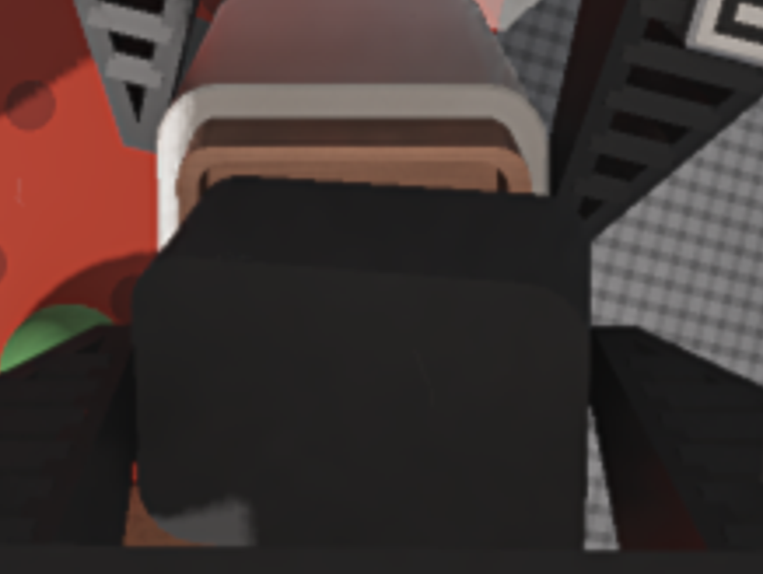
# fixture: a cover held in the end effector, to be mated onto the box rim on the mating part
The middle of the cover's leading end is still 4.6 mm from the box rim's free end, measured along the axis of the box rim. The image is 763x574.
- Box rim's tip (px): (353, 260)
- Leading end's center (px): (388, 311)
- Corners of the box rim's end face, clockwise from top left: (174, 147), (531, 147), (530, 373), (179, 371)
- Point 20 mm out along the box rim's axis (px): (354, 336)
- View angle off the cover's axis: 27.2°
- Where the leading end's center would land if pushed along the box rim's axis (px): (387, 295)
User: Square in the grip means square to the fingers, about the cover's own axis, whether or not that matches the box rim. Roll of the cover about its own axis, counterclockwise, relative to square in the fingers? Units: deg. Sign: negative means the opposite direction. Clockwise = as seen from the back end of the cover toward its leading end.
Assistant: 0.3
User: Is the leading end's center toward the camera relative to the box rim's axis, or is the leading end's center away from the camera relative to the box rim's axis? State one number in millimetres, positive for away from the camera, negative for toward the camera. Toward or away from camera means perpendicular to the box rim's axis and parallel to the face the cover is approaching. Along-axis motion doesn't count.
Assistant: 4.0
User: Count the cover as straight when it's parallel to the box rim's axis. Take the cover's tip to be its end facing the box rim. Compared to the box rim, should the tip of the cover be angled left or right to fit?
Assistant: Left.
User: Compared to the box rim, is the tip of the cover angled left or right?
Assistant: Right.
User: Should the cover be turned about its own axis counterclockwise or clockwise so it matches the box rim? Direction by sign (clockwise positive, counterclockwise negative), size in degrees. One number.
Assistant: 0.0
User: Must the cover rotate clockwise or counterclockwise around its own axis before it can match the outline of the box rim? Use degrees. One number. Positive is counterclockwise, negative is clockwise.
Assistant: 0.0
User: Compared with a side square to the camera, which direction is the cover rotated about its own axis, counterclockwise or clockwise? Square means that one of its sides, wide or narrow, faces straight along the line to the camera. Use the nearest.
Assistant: Counterclockwise
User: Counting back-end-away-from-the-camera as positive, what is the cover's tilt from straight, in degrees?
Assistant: 3.1 degrees
